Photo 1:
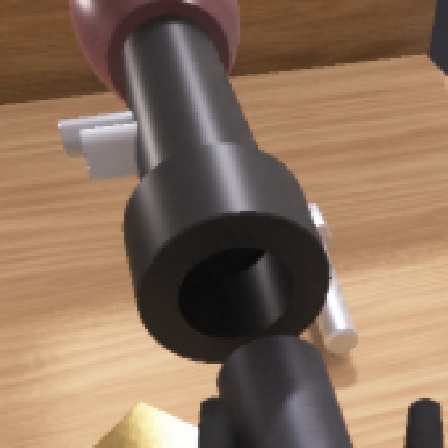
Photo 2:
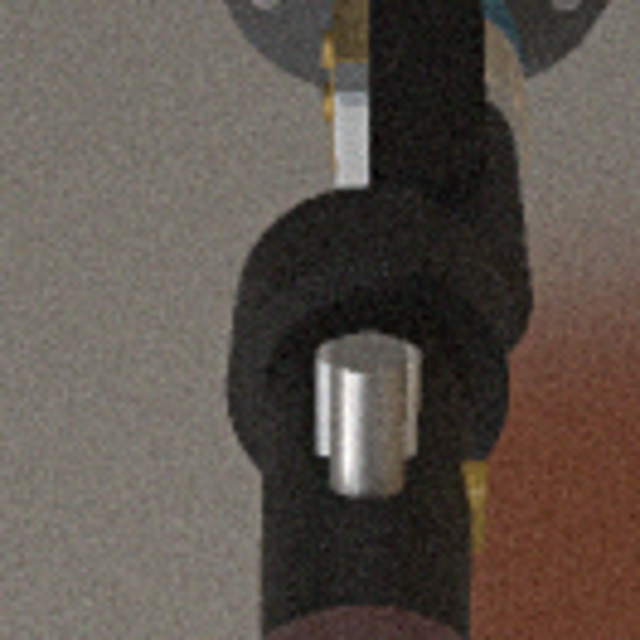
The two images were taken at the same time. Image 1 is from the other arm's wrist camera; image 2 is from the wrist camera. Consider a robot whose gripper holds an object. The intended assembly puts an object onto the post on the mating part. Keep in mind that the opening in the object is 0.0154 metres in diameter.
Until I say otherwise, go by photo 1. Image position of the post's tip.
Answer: (267, 365)
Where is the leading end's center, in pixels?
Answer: (236, 295)
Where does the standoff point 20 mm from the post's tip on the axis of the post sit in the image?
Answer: (239, 269)
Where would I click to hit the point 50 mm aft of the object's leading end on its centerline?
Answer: (177, 87)
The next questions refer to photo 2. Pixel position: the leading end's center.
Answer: (368, 315)
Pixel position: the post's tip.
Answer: (459, 317)
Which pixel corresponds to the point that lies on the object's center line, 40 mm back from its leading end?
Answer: (366, 567)
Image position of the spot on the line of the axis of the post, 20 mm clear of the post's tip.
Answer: (465, 429)
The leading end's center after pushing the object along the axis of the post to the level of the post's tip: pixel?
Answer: (369, 289)
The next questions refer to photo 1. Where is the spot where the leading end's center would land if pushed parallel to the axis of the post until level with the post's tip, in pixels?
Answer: (243, 320)
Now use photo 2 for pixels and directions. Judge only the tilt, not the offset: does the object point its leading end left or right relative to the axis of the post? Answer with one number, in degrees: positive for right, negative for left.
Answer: 0
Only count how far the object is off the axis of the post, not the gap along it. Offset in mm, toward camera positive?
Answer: 3.3 mm
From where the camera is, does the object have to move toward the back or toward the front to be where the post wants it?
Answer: back
